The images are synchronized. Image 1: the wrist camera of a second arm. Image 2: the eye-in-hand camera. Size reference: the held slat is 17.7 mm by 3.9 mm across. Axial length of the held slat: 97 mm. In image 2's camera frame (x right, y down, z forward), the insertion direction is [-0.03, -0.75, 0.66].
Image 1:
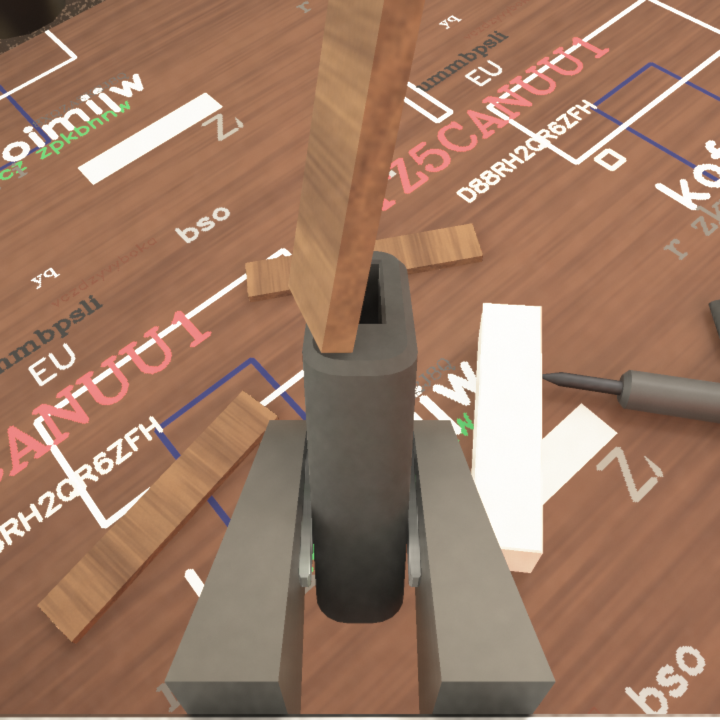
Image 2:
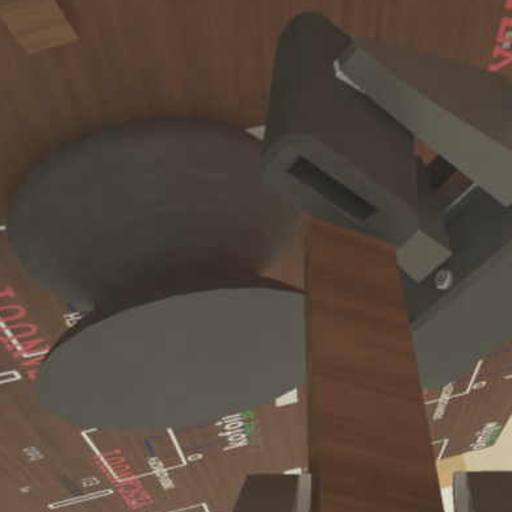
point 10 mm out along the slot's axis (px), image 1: (365, 221)
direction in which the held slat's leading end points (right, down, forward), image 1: [-0.18, 0.85, 0.50]
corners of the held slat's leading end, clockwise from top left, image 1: (287, 287), (315, 288), (352, 353), (320, 354)
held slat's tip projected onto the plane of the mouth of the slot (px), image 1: (317, 321)
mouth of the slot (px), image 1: (365, 288)

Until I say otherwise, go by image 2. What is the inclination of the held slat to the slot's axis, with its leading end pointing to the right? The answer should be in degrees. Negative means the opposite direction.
-3.4

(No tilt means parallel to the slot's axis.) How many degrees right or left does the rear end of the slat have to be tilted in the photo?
3.4° left.
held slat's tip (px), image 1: (317, 318)
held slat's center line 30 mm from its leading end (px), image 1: (360, 69)

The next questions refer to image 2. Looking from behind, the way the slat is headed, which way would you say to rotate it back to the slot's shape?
Clockwise.

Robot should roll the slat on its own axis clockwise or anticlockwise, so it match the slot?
clockwise
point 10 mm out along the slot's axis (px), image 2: (331, 225)
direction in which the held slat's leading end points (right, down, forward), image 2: [-0.10, -0.61, 0.78]
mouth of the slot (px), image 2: (332, 192)

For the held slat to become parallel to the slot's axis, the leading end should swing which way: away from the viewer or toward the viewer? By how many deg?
toward, 10.5°
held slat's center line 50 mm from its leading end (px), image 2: (365, 394)

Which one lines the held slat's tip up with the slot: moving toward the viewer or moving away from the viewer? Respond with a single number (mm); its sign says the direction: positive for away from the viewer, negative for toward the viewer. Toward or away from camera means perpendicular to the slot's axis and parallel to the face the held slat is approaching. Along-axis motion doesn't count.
-10.3

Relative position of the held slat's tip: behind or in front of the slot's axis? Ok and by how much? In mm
behind, 10.3 mm
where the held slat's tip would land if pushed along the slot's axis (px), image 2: (349, 236)
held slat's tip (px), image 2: (349, 238)
